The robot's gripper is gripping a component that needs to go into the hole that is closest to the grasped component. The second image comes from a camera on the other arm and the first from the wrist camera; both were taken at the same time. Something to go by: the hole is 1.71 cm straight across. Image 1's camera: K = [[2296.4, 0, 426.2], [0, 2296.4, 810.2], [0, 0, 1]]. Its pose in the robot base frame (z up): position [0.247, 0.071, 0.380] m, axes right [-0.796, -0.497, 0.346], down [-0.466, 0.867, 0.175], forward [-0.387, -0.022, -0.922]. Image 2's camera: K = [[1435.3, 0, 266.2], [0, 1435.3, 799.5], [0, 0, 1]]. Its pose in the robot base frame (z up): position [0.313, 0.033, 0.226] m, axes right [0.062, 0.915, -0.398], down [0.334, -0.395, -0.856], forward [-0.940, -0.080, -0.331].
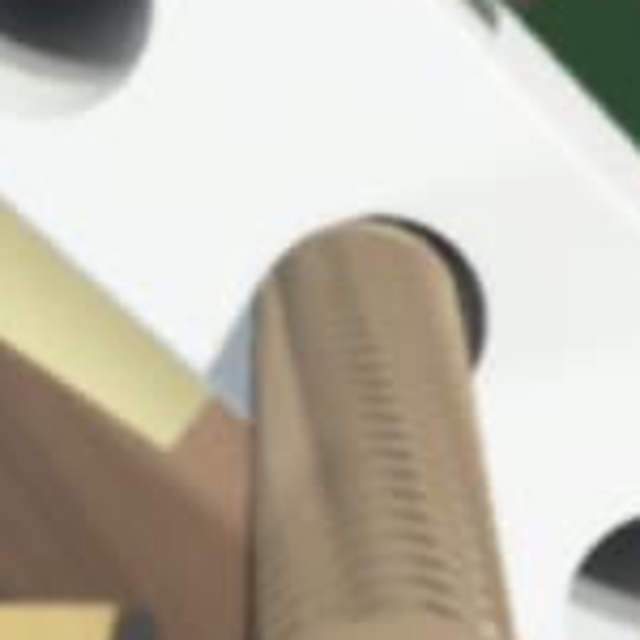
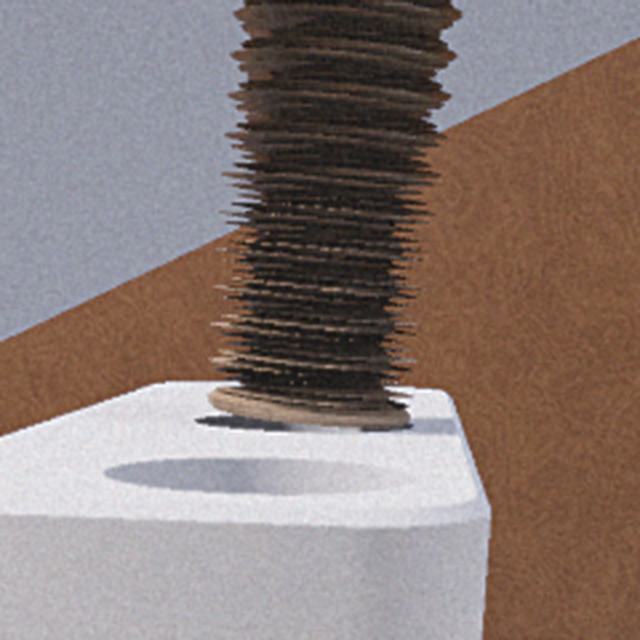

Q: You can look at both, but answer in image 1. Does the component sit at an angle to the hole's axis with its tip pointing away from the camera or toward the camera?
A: toward
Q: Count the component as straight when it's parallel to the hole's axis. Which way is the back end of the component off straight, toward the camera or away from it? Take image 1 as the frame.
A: Away from the camera, by 2°.
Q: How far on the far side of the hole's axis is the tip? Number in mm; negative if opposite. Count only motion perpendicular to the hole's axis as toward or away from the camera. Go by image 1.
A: -1.2
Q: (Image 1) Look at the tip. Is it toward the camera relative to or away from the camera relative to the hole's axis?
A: toward
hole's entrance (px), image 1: x=376, y=326
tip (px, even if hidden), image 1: x=357, y=317
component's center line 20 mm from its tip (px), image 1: x=365, y=432
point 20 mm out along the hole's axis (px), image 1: x=402, y=427
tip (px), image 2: x=308, y=415
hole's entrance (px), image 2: x=303, y=422
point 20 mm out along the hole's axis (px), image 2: x=312, y=137
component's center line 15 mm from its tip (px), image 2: x=329, y=201
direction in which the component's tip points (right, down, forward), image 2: [-0.09, 0.93, 0.34]
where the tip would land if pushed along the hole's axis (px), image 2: x=307, y=424
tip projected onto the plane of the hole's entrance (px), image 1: x=356, y=314
